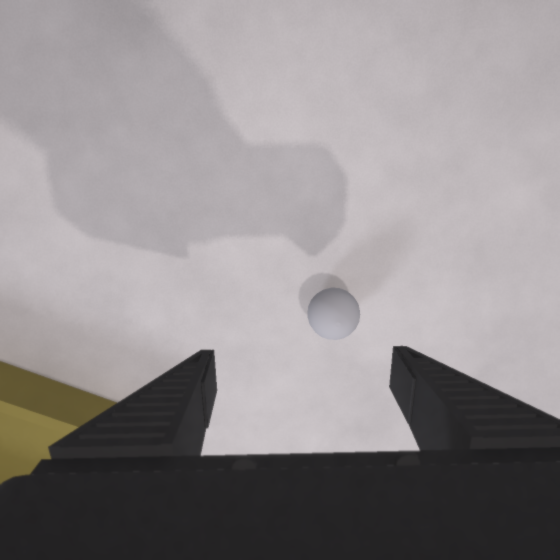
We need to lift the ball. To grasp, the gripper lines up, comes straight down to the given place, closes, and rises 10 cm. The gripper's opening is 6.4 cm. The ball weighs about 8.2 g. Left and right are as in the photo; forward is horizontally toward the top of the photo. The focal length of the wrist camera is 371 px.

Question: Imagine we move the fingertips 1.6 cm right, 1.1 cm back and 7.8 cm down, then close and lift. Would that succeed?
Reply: Yes.
